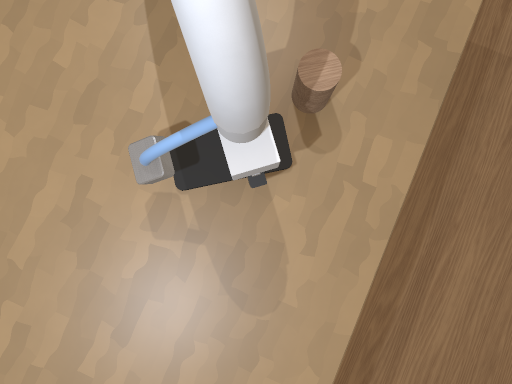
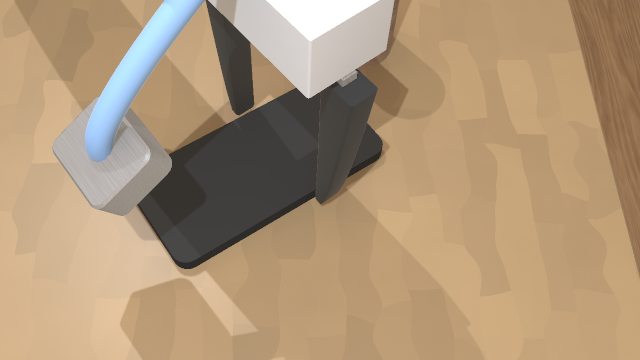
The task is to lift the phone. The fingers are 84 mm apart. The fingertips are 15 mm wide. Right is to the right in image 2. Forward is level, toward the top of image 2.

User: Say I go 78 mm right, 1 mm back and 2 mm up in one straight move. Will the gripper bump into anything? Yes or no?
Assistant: Yes
